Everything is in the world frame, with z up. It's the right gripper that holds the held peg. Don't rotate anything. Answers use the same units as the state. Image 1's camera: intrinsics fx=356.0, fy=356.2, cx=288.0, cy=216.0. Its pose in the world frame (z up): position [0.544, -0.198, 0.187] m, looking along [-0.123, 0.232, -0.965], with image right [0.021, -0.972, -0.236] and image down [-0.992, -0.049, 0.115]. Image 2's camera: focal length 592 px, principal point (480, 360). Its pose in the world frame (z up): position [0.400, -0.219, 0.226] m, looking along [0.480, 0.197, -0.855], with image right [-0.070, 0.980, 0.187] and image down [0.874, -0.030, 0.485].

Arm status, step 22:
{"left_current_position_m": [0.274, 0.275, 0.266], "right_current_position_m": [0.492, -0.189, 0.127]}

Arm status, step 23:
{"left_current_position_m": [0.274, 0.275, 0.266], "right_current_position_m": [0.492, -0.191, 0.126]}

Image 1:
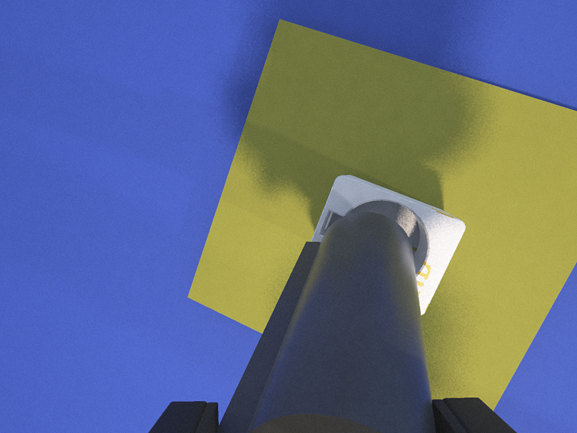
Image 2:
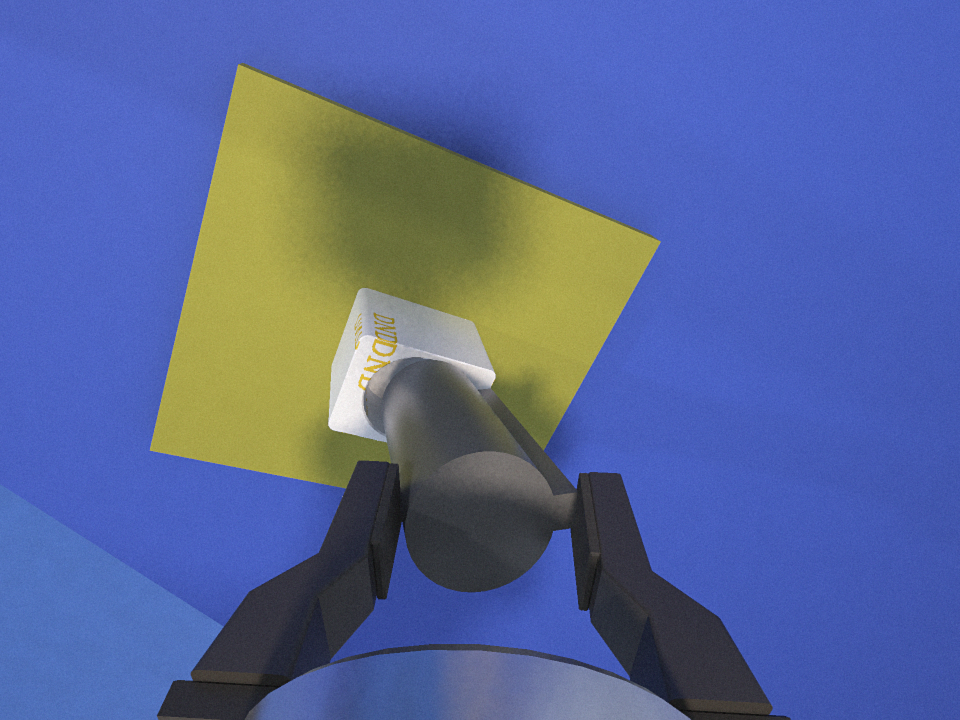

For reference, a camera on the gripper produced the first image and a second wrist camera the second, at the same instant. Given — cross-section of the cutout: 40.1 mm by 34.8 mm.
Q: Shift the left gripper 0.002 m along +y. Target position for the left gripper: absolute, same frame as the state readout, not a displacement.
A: [0.274, 0.277, 0.266]
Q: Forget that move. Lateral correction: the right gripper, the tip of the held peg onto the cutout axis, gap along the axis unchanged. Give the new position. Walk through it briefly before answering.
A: Now at [0.492, -0.191, 0.126]
Move by [0.002, -0.005, 0.000]
x: 0.492 + 0.002 = 0.494
y: -0.191 - 0.005 = -0.196
z: 0.126 + 0.000 = 0.126
Final answer: [0.494, -0.196, 0.126]
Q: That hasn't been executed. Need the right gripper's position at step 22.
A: [0.492, -0.189, 0.127]
